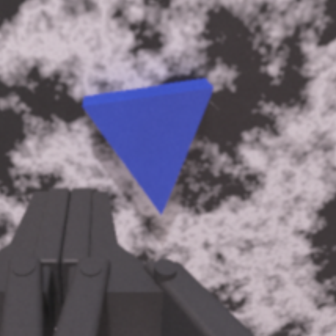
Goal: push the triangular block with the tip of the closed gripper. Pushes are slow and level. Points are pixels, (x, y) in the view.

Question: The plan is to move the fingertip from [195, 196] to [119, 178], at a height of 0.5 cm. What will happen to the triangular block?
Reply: It slides, and turns clockwise by about 45° (seen from above).
